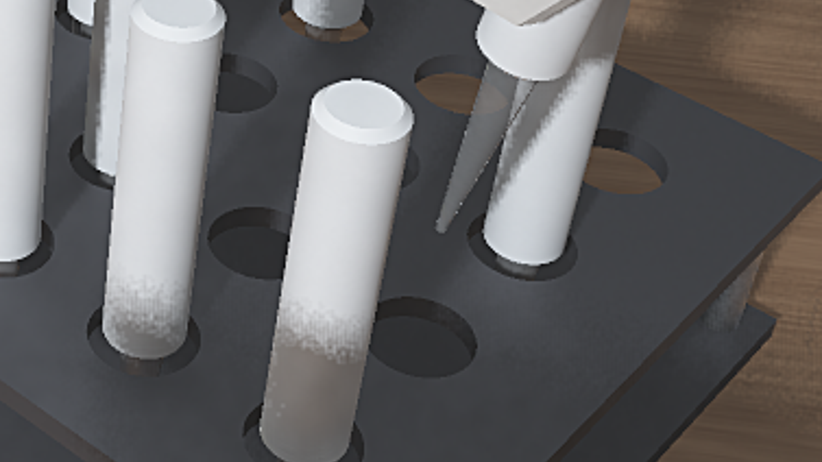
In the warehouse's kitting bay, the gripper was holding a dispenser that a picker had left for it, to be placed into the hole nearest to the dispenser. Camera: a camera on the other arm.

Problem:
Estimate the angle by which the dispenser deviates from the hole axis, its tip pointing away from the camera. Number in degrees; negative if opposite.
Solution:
6
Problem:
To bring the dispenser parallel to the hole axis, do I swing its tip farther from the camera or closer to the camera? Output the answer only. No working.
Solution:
closer
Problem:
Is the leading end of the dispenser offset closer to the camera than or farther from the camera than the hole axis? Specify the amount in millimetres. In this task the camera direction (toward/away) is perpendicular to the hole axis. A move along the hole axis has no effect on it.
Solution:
closer, 4 mm
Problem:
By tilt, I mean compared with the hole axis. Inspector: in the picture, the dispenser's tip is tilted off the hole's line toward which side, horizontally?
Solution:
Left
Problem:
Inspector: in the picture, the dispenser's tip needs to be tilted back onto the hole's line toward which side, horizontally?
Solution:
Right
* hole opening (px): (418, 336)
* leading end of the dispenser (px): (440, 228)
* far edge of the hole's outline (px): (427, 299)
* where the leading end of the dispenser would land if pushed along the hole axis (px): (411, 359)
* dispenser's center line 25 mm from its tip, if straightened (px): (482, 37)
